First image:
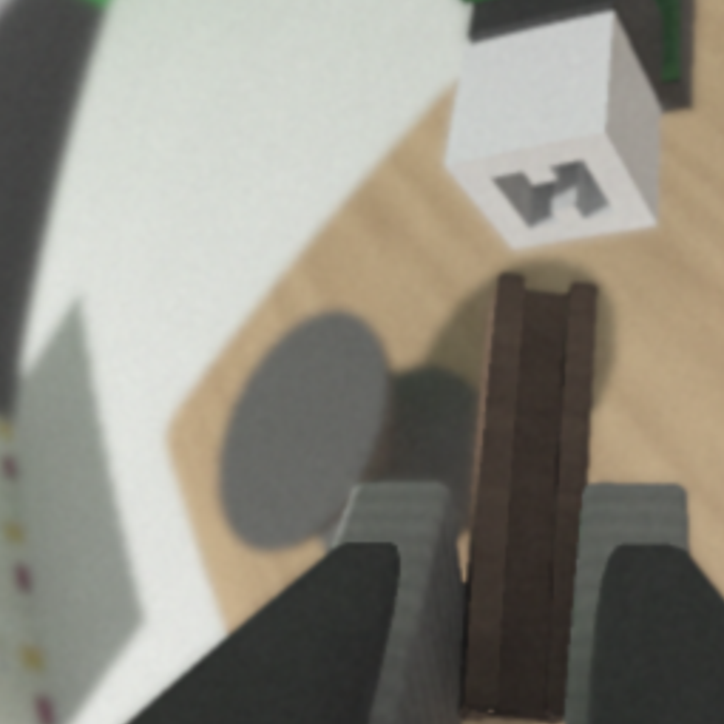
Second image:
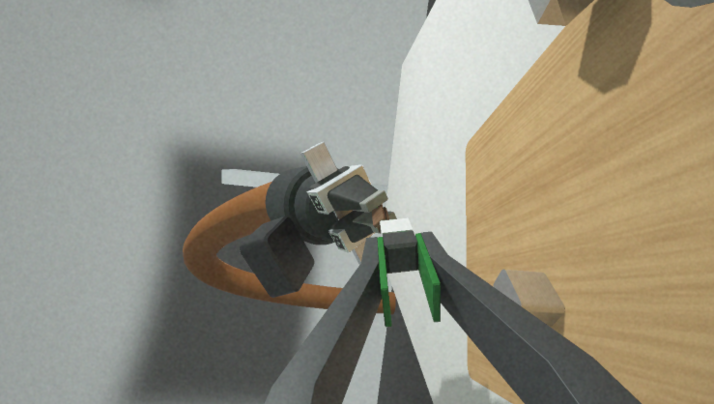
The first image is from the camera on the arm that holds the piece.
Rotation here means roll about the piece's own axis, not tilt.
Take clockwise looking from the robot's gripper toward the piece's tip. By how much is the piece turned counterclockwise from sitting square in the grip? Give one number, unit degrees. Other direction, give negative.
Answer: -14
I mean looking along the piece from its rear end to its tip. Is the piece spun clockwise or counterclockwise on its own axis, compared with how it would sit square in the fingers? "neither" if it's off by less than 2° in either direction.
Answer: Clockwise
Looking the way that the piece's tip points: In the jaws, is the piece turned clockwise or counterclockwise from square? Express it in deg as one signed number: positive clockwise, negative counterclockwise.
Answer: 14
